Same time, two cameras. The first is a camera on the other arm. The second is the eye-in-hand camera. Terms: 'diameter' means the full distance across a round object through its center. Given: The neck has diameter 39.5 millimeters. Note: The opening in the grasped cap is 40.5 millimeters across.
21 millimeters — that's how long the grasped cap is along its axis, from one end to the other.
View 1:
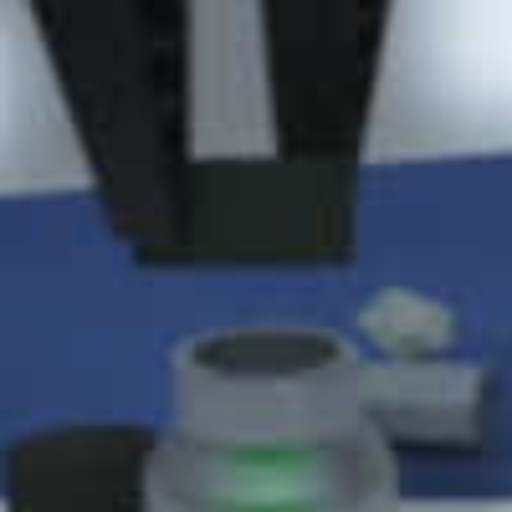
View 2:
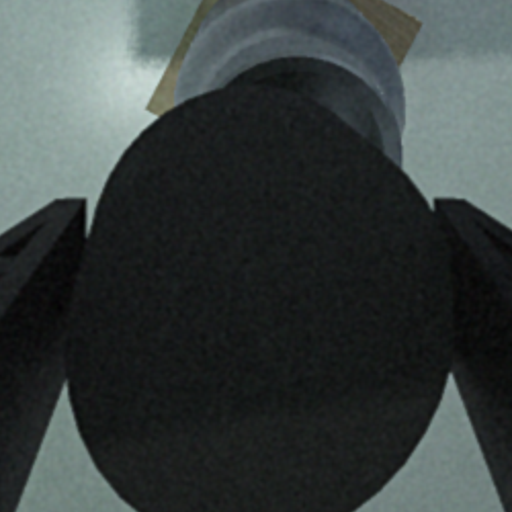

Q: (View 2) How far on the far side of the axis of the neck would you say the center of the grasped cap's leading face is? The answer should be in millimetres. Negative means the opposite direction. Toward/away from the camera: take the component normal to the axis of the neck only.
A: 2.5

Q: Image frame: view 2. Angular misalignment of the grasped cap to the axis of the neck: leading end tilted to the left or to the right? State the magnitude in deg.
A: 10.3° left

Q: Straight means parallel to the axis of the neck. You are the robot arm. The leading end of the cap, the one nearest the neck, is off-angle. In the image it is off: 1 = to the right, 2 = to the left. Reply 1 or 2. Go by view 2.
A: 2

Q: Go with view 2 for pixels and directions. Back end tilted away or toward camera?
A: toward

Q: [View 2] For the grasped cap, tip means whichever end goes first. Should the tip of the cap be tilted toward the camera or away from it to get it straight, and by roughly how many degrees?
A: Toward the camera, 6.5°
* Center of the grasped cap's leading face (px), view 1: [243, 265]
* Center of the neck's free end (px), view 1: [265, 351]
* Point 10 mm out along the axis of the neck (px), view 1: [263, 305]
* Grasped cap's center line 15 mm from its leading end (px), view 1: [242, 190]
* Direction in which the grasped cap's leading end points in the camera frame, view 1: [0.01, 1.00, -0.01]
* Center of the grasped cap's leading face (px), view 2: [245, 240]
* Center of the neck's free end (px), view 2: [296, 158]
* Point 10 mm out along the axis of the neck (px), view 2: [300, 184]
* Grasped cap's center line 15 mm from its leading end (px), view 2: [263, 296]
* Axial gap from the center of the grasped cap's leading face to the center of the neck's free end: 20.9 mm
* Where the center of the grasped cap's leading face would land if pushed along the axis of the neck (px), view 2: [248, 174]
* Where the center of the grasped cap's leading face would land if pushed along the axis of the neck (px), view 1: [247, 364]

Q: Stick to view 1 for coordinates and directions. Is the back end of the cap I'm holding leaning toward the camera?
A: No.

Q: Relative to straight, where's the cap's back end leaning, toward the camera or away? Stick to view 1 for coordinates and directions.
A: It's leaning away from the camera.
